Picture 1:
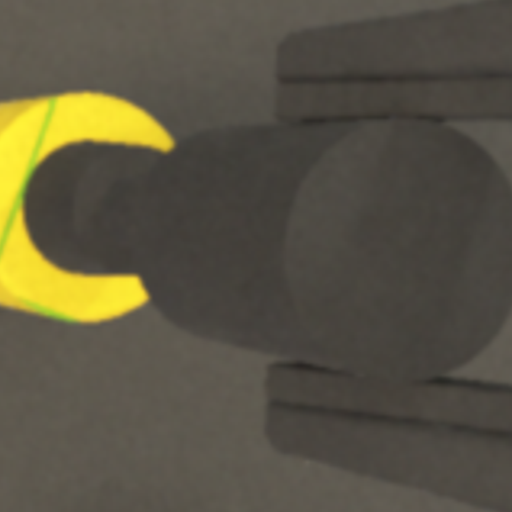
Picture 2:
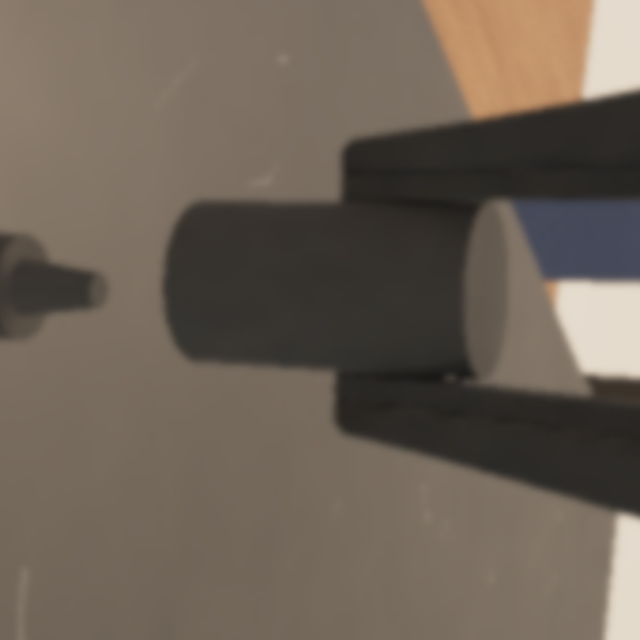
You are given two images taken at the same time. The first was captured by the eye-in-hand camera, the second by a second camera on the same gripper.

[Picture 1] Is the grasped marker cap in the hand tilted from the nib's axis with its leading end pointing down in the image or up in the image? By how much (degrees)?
0°
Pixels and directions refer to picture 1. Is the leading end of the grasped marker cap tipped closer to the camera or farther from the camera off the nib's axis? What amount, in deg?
0°
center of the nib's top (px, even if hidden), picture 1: [174, 212]
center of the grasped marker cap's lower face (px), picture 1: [230, 234]
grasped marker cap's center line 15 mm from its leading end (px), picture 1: [315, 242]
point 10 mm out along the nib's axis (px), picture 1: [221, 215]
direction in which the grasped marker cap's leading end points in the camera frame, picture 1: [-0.29, -0.02, 0.96]
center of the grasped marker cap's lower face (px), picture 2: [198, 281]
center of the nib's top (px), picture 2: [99, 290]
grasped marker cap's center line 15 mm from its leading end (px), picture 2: [346, 286]
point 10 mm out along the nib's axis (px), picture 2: [189, 294]
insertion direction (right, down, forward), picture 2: [-0.90, -0.03, 0.44]
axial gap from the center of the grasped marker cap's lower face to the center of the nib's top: 11 mm
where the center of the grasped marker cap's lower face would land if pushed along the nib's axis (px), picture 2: [98, 277]
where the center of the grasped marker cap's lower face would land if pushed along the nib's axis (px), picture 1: [177, 229]
